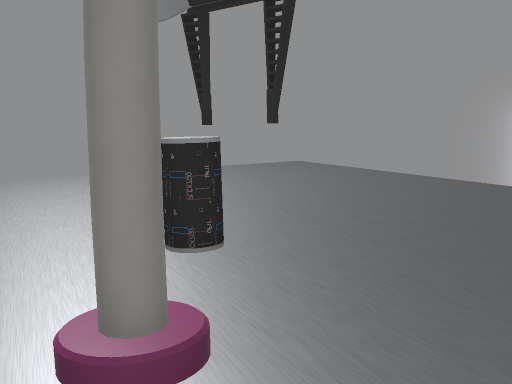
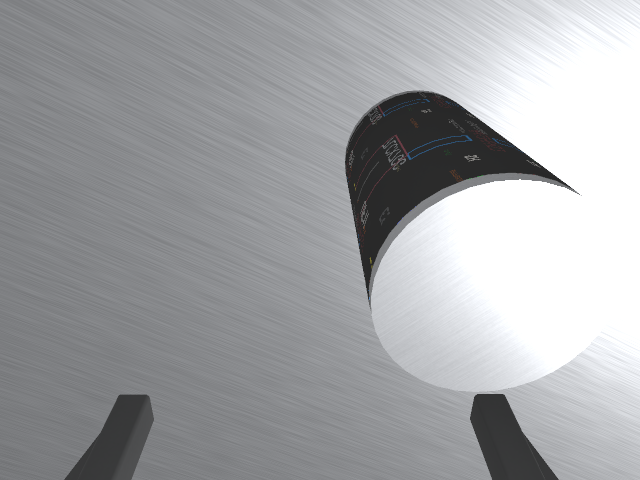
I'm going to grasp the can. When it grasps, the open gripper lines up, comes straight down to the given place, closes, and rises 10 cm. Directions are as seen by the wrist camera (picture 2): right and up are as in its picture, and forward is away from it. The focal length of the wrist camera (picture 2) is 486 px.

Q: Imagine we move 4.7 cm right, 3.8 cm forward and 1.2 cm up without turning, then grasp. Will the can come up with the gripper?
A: No.

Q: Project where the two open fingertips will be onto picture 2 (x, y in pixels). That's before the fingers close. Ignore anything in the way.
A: [328, 334] and [574, 334]

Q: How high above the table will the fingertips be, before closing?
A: 9.6 cm
